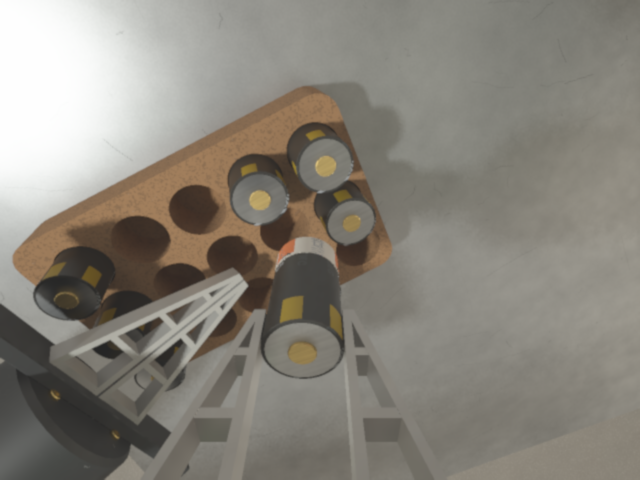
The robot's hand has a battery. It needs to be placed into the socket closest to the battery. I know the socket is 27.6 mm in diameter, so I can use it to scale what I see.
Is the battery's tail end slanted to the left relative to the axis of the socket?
yes

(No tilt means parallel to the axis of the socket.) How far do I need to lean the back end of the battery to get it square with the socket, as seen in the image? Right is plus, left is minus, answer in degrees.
12°

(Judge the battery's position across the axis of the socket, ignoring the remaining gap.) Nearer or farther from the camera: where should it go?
farther

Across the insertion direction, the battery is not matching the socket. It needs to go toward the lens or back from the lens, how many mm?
Back from the lens, 6.6 mm.

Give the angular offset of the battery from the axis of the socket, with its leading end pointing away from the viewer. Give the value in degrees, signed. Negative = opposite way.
4

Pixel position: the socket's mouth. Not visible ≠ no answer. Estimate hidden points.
(285, 230)

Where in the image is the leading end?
(307, 262)

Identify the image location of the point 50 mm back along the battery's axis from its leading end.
(302, 351)

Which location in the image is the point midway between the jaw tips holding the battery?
(304, 319)

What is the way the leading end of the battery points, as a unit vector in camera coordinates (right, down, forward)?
[0.00, -0.49, 0.87]

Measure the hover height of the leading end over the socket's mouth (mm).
45.0 mm

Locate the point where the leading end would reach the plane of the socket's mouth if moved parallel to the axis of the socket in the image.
(291, 217)

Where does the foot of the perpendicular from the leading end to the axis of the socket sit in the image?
(299, 278)
